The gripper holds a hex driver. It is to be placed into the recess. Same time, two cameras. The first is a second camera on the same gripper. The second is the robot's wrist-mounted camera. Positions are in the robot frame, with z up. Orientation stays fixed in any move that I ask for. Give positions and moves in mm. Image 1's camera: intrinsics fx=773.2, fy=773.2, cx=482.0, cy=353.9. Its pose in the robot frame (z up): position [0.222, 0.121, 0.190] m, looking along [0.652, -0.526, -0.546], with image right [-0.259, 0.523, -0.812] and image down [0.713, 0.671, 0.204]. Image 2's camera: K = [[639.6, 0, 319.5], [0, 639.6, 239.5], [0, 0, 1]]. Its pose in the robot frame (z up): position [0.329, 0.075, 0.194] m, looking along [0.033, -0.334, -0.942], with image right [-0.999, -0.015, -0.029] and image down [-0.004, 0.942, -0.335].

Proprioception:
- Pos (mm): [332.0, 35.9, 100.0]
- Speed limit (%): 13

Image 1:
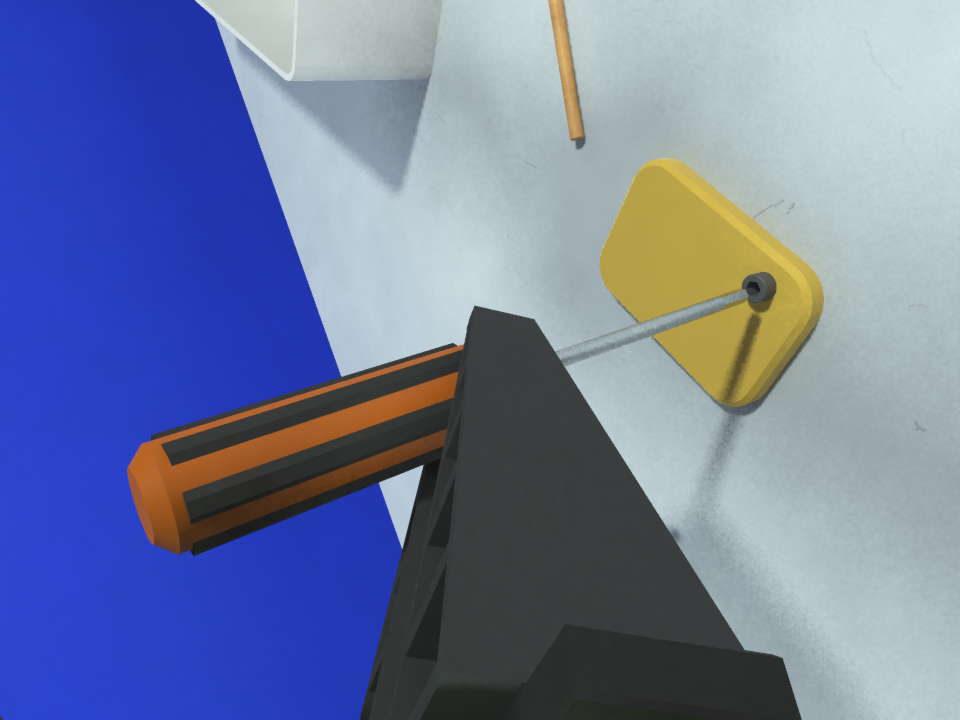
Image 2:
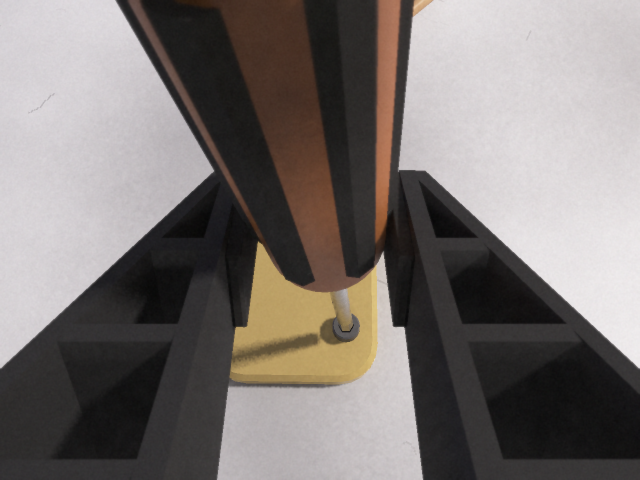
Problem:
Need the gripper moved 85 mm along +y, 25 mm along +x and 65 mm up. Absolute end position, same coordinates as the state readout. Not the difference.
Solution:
[357.0, 120.9, 165.0]
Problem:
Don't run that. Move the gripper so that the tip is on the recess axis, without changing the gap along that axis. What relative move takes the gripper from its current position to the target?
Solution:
[-0.1, -1.1, 0.0]
